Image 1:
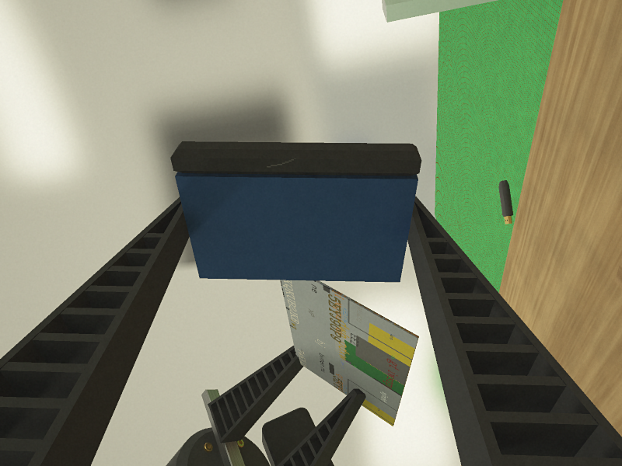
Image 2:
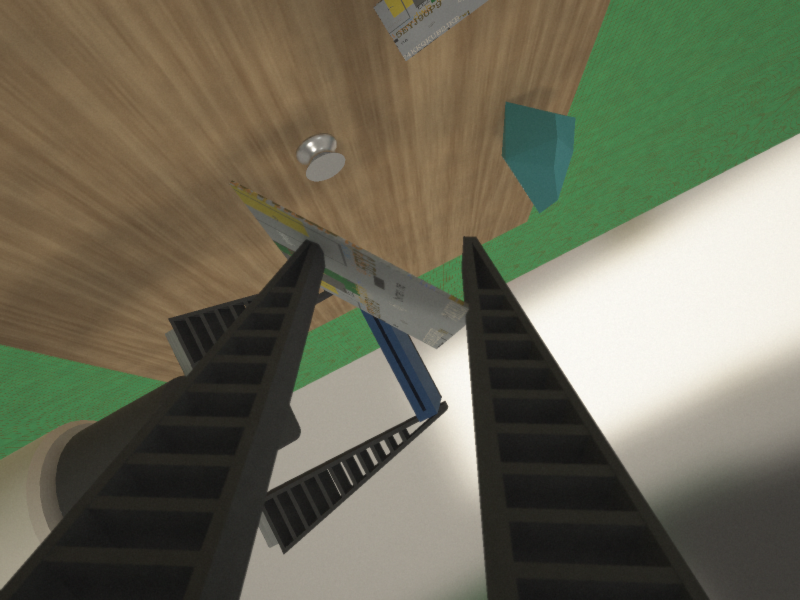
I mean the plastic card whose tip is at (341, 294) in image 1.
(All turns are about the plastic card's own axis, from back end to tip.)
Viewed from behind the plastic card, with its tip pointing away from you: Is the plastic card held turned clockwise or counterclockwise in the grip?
clockwise
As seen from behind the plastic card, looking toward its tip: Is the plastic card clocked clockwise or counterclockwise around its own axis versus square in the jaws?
clockwise
